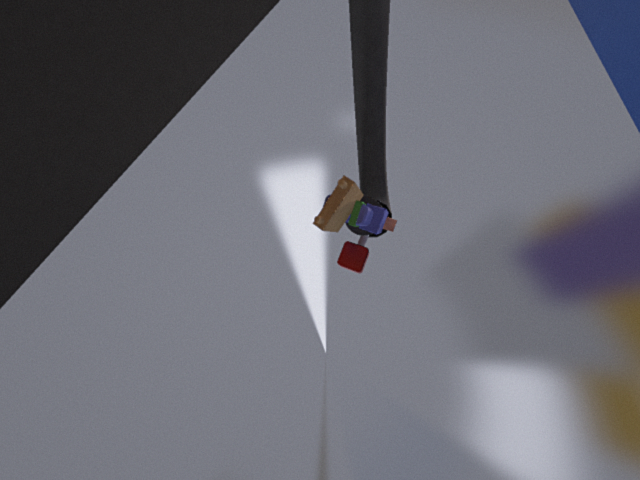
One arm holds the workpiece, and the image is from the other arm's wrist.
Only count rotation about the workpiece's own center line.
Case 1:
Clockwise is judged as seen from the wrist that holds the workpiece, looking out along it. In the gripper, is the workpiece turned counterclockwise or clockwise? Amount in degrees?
Counterclockwise, 15 degrees

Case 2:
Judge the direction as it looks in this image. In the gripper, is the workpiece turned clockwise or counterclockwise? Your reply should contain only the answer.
Clockwise

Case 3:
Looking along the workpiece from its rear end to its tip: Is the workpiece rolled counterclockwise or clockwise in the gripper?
Counterclockwise

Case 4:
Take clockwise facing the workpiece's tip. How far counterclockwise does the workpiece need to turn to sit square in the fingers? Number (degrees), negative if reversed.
+15
